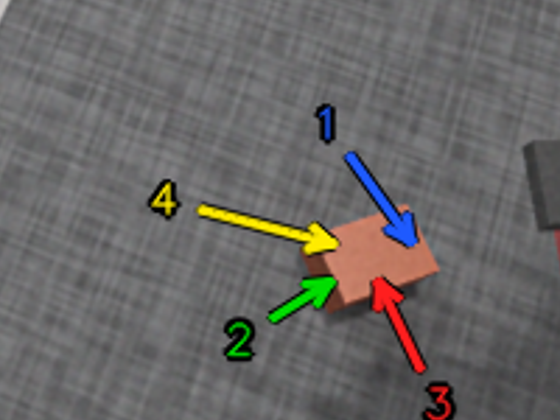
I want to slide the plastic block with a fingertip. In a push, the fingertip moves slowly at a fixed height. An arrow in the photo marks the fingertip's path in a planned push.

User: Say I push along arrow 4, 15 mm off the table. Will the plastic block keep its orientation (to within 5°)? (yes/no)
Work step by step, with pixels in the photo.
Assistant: The push goes from (202, 209) to (332, 243).
In the photo, it goes mostly right.
The center of mass is at (366, 259). Projected to the push's height, it's at (371, 256).
The push's line passes through the center of mass.
Pushing right, through the center of mass, slides it with almost no turn.
Answer: yes
